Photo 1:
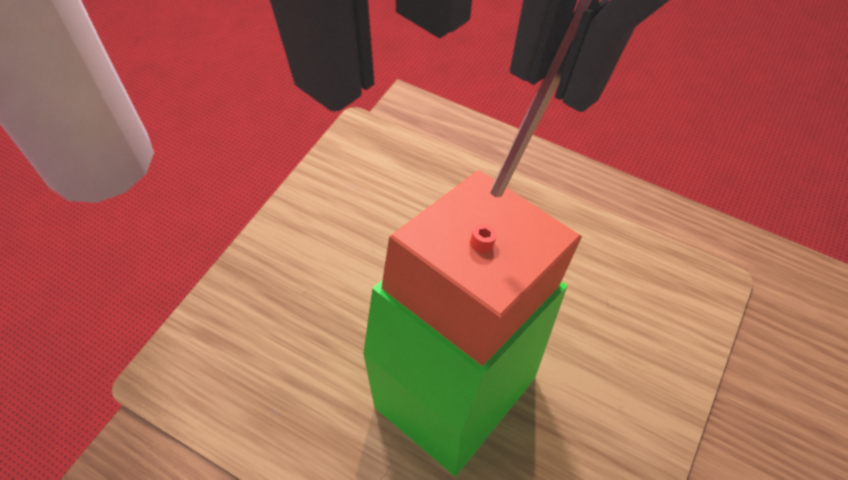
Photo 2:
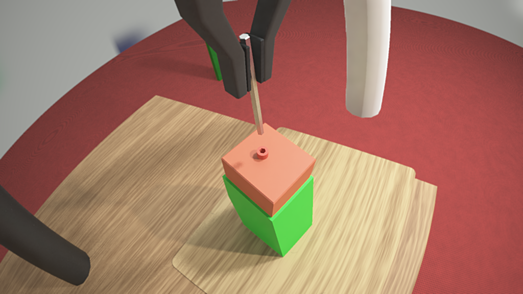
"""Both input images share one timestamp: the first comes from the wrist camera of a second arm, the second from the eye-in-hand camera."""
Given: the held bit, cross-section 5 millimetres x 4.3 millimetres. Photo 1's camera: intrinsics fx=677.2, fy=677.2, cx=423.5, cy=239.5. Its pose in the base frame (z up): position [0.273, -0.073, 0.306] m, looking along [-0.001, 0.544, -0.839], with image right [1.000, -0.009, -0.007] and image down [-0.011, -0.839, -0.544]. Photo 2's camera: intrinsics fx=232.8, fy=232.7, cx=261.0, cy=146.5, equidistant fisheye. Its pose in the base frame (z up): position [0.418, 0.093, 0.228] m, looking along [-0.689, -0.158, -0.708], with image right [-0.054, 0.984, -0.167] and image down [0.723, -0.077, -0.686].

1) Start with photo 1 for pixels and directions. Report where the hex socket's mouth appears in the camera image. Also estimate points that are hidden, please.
[484, 233]

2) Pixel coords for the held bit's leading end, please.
[496, 193]

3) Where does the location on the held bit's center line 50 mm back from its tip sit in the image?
[550, 80]

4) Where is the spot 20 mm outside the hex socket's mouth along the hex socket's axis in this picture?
[496, 193]

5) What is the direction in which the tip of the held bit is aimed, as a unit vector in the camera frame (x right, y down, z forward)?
[-0.24, 0.60, 0.76]

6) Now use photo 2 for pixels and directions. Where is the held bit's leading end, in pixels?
[260, 132]

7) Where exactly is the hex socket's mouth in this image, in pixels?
[262, 150]

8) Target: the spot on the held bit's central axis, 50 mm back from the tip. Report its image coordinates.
[251, 81]

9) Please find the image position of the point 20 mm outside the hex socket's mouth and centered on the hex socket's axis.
[262, 134]

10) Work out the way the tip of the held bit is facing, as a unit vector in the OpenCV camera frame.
[0.09, 0.49, 0.86]

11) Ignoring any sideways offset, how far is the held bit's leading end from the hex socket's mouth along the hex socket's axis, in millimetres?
22 mm

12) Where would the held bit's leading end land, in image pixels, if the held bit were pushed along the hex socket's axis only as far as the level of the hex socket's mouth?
[260, 149]

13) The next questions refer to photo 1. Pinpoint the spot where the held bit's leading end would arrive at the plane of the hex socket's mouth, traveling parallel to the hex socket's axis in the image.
[483, 235]

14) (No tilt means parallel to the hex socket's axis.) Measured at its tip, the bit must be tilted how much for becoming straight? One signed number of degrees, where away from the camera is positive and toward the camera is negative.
-3.2°

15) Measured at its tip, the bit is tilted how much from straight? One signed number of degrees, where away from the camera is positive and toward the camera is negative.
+3.2°

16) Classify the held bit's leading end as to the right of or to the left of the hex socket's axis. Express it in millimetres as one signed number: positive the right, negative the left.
0

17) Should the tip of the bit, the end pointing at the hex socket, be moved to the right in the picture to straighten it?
Yes

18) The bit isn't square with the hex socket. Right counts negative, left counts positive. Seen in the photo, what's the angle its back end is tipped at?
-6.6°

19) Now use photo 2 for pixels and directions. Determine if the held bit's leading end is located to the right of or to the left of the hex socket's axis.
left

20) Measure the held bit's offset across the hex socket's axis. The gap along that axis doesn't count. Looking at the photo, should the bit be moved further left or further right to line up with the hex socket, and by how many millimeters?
Further right, 1 mm
